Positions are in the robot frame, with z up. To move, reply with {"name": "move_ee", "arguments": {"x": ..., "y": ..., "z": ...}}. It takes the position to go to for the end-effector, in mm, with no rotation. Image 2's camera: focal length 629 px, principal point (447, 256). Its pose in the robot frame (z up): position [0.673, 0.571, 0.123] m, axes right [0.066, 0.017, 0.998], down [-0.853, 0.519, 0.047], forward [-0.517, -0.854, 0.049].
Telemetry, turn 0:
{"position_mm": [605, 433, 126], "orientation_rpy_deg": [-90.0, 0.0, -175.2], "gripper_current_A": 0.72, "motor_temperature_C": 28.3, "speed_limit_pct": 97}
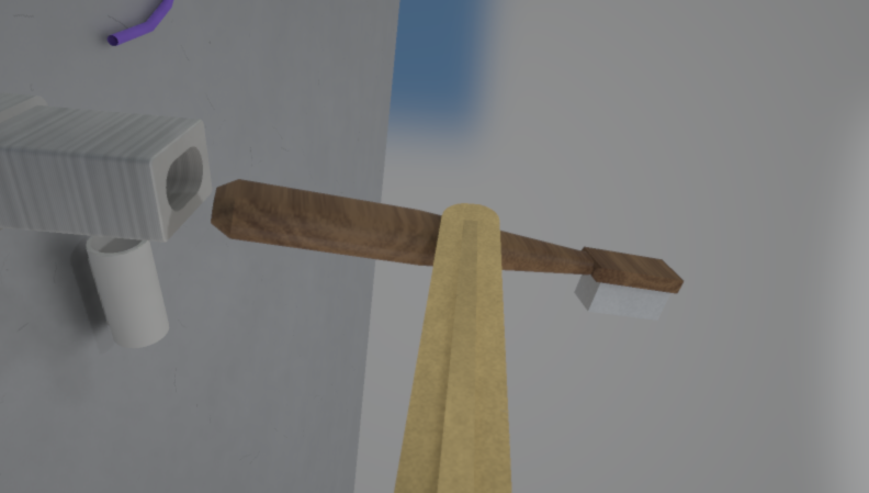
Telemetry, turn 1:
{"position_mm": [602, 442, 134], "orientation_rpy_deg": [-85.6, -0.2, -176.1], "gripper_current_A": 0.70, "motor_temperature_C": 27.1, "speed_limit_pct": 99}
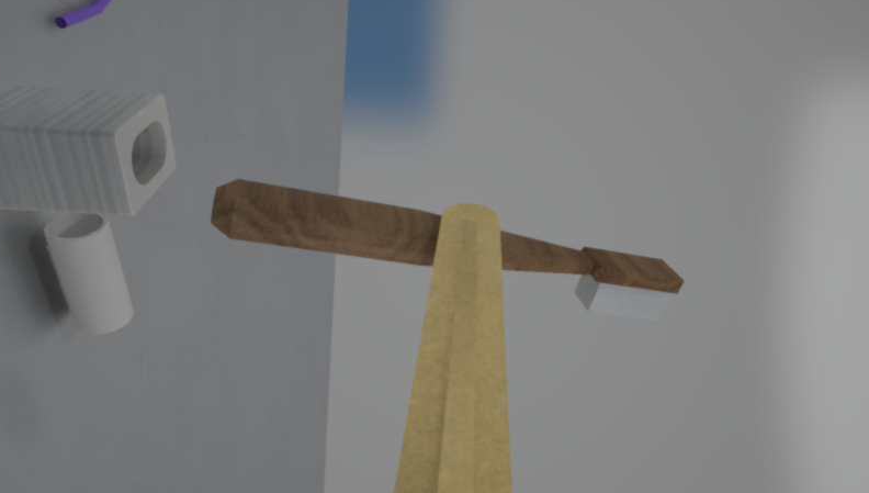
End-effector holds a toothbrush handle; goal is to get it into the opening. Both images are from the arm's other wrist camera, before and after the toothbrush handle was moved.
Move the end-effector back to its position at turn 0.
{"name": "move_ee", "arguments": {"x": 605, "y": 433, "z": 126}}
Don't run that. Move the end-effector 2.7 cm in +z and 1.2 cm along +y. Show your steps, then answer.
Now at [602, 442, 134]
Move by [0, 12, 27]
x: 602 + 0 = 602
y: 442 + 12 = 454
z: 134 + 27 = 161
=> {"name": "move_ee", "arguments": {"x": 602, "y": 454, "z": 161}}
